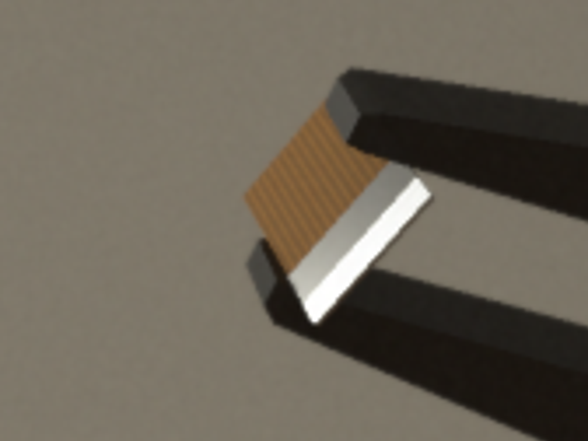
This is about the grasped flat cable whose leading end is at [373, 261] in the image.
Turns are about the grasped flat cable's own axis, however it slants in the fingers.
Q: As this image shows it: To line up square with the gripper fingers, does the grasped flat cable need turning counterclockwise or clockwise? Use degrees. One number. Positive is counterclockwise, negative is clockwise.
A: +16
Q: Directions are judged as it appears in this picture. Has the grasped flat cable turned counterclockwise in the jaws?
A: no
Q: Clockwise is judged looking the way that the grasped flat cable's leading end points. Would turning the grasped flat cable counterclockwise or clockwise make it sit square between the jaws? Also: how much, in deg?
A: clockwise, 16°
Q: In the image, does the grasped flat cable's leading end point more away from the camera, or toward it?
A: toward
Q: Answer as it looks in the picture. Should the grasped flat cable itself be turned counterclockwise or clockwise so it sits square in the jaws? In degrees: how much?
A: counterclockwise, 16°
